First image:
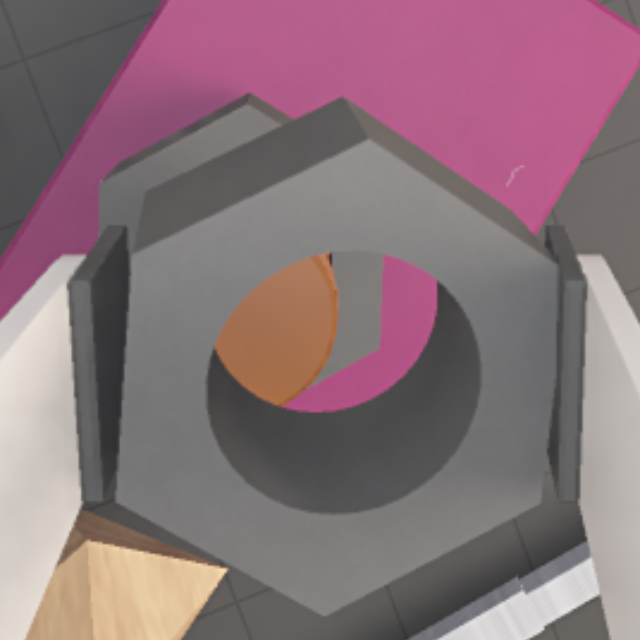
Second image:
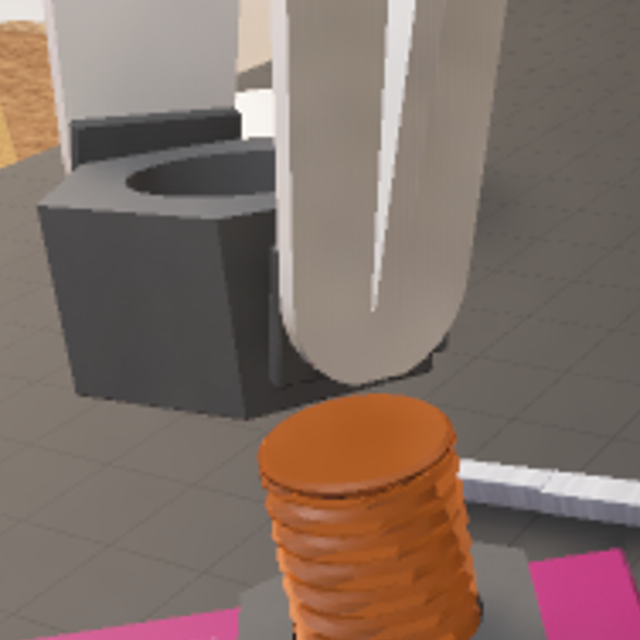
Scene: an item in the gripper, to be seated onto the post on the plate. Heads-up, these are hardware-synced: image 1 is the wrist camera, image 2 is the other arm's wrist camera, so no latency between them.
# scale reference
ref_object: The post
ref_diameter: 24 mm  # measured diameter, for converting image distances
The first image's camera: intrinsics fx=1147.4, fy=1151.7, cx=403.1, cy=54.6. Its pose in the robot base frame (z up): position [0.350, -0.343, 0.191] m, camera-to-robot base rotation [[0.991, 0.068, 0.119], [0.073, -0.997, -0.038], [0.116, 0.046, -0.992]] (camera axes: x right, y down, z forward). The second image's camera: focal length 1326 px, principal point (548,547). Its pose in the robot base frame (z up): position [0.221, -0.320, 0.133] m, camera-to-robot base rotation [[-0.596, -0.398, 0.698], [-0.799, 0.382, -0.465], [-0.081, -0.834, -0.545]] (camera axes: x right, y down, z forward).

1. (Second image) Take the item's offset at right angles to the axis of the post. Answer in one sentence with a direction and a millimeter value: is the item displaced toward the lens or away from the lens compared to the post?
It is displaced 6.4 mm away from the lens.
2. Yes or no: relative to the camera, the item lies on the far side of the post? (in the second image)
Yes
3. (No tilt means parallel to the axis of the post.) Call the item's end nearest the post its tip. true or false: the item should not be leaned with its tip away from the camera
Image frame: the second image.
false
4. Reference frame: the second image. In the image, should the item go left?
No
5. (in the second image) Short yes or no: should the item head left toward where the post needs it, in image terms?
No
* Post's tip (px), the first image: (236,320)
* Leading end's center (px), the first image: (323,302)
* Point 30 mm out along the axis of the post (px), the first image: (226,414)
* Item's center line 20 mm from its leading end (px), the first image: (345,382)
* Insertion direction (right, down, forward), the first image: [-0.12, -0.05, 0.99]
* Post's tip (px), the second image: (354,436)
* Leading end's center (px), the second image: (265,351)
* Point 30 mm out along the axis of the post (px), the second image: (308,183)
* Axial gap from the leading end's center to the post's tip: 9.6 mm
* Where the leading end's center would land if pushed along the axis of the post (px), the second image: (281,425)
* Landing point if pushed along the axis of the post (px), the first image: (320,280)
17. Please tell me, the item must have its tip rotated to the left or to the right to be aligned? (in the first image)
To the right.
